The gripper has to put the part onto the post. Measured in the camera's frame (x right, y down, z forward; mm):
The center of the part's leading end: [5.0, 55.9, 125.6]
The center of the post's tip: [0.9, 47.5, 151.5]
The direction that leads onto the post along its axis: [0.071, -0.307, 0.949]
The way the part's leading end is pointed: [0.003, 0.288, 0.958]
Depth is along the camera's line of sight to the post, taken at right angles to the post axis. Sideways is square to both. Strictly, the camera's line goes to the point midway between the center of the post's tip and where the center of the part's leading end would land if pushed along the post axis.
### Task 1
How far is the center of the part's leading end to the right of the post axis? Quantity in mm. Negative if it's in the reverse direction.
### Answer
6.0

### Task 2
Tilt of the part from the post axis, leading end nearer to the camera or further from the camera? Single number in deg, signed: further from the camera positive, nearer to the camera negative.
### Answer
35

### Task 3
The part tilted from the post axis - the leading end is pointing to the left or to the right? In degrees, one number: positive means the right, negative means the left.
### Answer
-1
